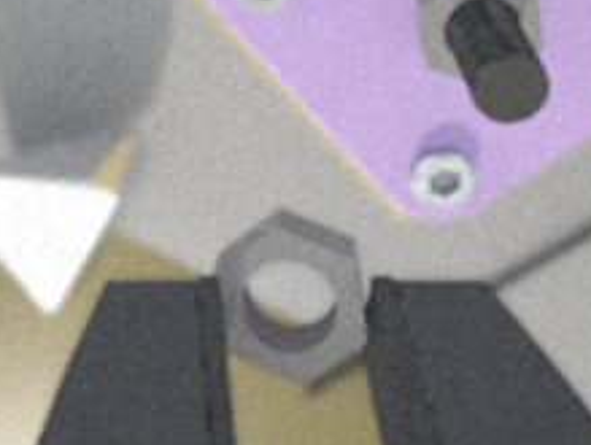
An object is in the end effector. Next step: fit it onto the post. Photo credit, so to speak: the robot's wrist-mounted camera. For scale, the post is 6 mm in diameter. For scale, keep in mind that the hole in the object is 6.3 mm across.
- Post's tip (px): (511, 91)
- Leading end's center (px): (293, 281)
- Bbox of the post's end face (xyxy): [472, 57, 551, 125]
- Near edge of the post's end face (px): (504, 58)
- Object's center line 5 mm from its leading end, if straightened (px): (298, 327)

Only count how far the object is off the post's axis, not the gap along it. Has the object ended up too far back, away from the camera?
Yes

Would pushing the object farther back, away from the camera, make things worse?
Yes

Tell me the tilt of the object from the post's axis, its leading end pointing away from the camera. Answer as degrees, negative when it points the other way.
18

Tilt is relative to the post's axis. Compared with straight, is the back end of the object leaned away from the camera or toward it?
Toward the camera
